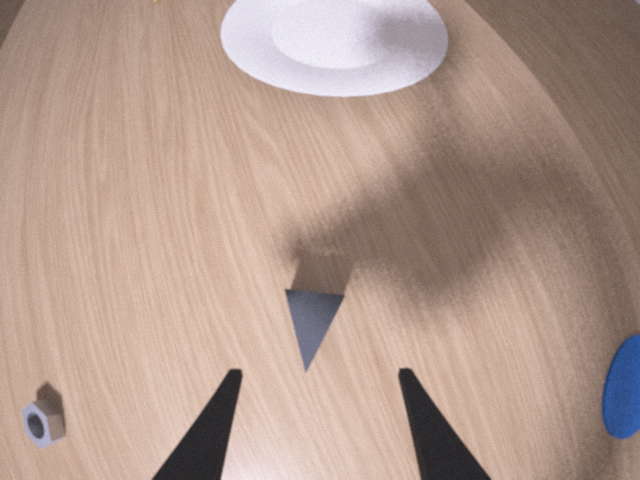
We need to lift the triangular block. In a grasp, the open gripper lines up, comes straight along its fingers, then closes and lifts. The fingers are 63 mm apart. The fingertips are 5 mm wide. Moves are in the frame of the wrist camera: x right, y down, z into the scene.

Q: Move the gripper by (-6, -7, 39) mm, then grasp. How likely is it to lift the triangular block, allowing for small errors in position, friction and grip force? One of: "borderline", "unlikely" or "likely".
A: borderline
